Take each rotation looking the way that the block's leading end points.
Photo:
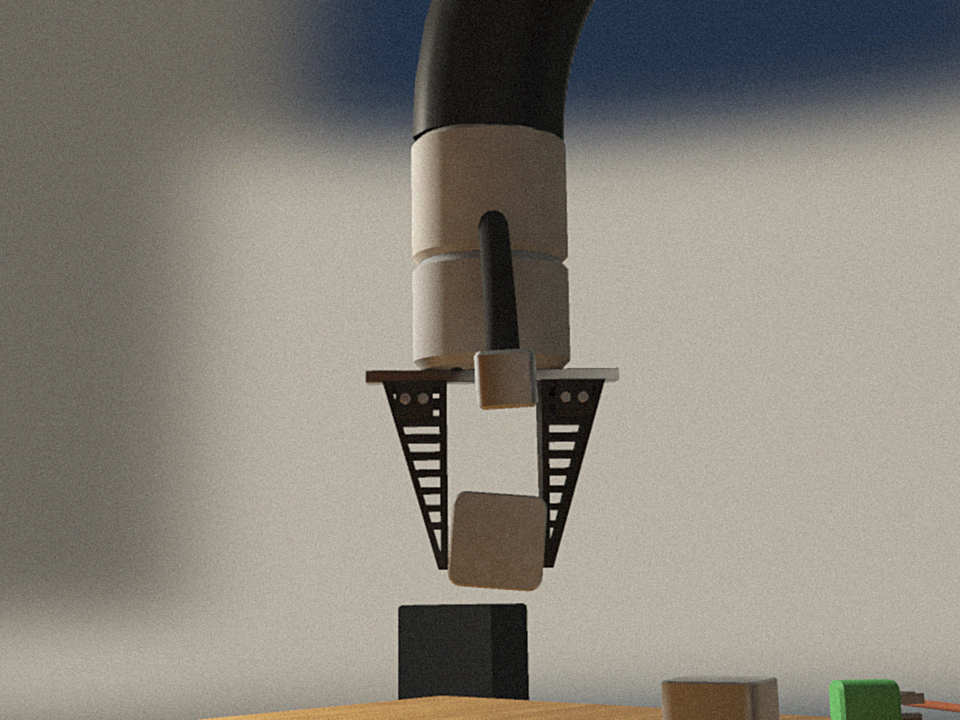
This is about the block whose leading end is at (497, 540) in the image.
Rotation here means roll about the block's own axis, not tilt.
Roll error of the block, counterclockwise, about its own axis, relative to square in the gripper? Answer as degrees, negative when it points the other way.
5
